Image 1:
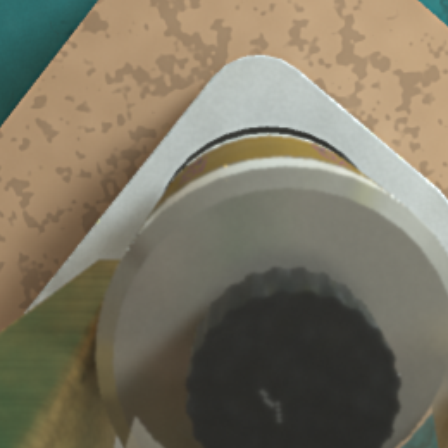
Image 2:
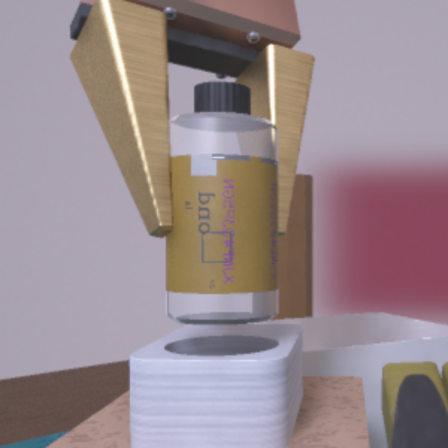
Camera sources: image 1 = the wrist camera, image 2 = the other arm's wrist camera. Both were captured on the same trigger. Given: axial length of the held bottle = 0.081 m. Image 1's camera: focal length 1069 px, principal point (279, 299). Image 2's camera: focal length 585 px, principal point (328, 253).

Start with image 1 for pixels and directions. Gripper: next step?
It's lined up and straight, so push it straight in.

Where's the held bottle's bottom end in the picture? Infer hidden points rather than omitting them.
(268, 252)

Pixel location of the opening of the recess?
(268, 243)

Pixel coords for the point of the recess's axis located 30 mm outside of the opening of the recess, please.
(275, 274)

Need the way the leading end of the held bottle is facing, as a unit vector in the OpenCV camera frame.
[-0.04, -0.20, 0.98]

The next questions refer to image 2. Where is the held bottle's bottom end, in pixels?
(223, 318)

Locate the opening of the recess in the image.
(222, 344)

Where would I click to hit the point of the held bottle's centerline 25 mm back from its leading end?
(223, 247)

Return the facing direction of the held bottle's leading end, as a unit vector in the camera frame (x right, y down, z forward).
[0.00, 1.00, 0.02]

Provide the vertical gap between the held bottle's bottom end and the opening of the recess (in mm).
9.5

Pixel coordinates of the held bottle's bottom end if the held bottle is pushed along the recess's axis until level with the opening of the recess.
(223, 344)

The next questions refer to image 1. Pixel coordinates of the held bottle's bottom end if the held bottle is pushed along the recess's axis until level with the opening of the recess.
(266, 244)

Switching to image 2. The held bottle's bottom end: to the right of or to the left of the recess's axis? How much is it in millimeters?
0.3 mm right
